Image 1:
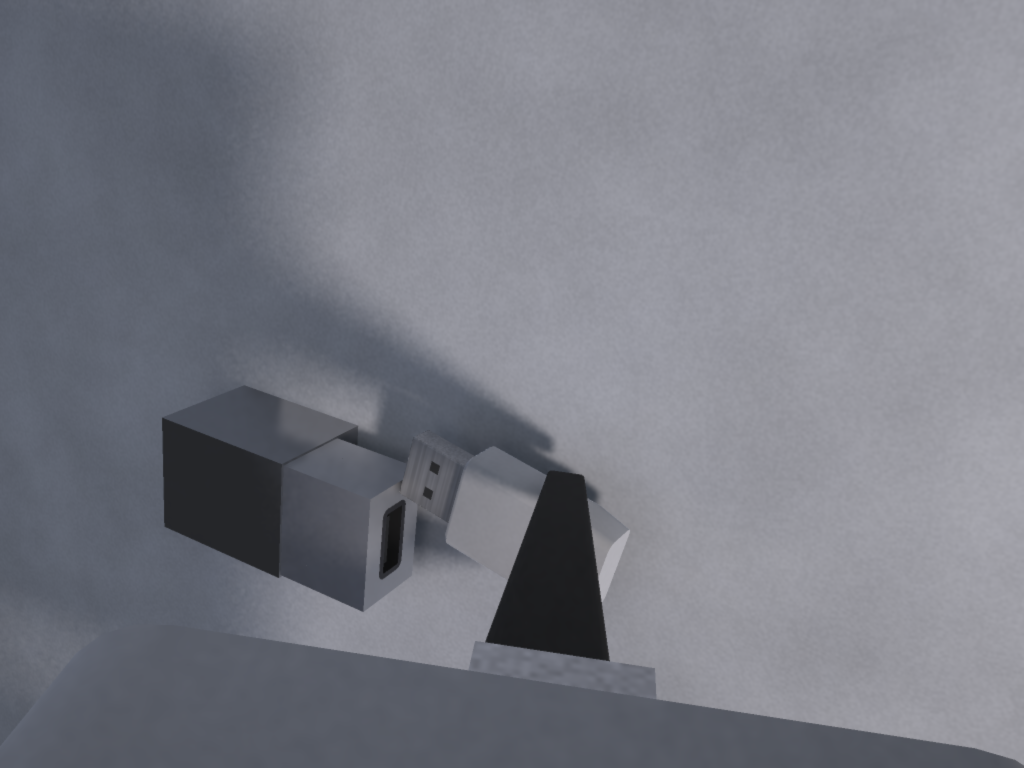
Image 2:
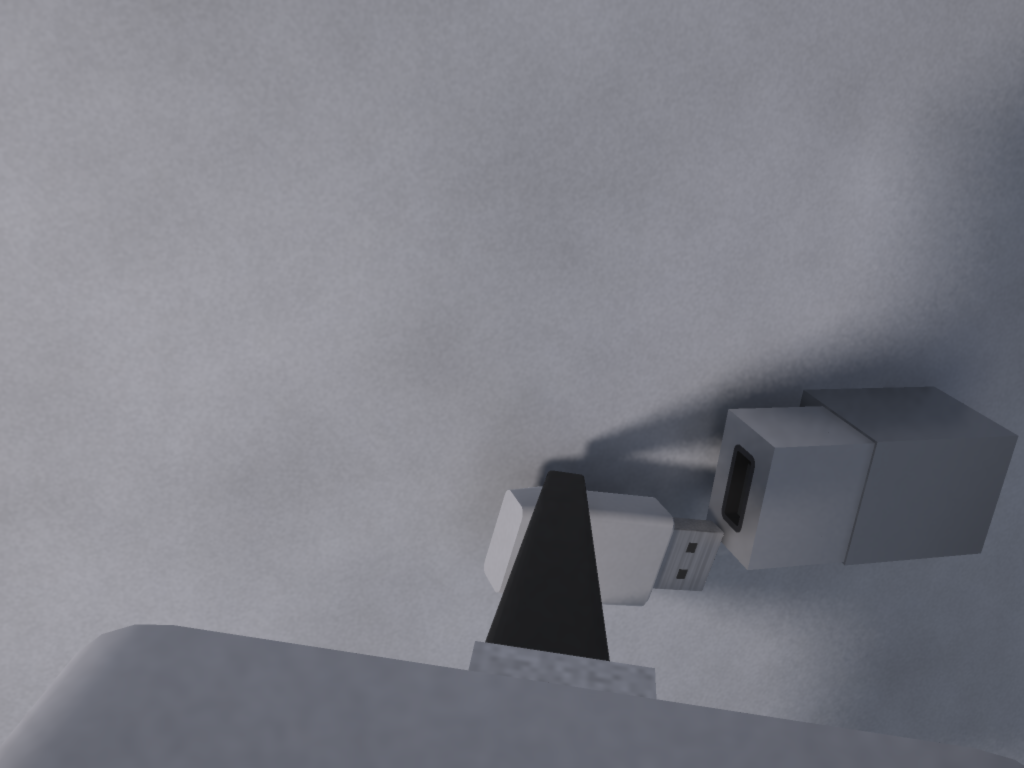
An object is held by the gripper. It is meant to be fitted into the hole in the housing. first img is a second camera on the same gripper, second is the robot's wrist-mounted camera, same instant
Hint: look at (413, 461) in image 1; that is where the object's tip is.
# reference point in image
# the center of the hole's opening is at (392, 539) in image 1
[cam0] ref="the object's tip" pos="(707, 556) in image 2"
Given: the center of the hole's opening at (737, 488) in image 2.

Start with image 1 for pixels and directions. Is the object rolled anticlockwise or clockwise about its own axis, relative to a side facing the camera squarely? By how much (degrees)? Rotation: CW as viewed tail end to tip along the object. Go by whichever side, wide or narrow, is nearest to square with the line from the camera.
anticlockwise, 35.2 degrees
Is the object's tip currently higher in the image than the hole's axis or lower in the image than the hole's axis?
higher
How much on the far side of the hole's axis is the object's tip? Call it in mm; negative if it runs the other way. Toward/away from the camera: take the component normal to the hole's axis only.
-5.7
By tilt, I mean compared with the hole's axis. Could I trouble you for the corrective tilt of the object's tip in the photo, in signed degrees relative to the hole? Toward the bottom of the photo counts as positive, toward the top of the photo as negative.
+9.3°
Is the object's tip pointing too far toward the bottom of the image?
No
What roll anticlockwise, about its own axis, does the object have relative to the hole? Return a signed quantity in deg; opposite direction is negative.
0.0
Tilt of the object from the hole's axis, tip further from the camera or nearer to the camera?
nearer
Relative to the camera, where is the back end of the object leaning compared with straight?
Away from the camera
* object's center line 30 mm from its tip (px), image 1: (555, 545)
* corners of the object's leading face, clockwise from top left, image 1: (412, 436), (428, 428), (413, 484), (398, 493)
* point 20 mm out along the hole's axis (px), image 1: (487, 578)
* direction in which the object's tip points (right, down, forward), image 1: [-0.82, -0.43, 0.38]
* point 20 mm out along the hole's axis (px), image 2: (630, 494)
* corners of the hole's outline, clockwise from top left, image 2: (737, 449), (751, 462), (738, 527), (724, 513)
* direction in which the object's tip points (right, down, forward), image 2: [0.91, 0.13, 0.41]
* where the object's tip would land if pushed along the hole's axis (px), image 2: (713, 555)
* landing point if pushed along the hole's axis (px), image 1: (407, 459)
